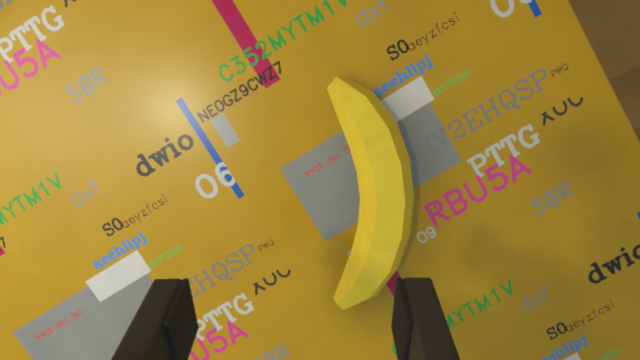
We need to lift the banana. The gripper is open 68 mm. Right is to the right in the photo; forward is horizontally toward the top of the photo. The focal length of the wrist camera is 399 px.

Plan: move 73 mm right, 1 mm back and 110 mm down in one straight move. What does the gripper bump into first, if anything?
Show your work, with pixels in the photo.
Path of the gripper's tip: [293, 303] to [425, 226]
Height above the table: 122 mm to 12 mm
After 120 mm, a finger hits the banana at [359, 246].
Answer: The banana

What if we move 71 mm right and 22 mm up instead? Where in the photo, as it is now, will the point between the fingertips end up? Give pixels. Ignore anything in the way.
[537, 337]

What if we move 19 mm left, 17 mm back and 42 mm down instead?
[258, 298]
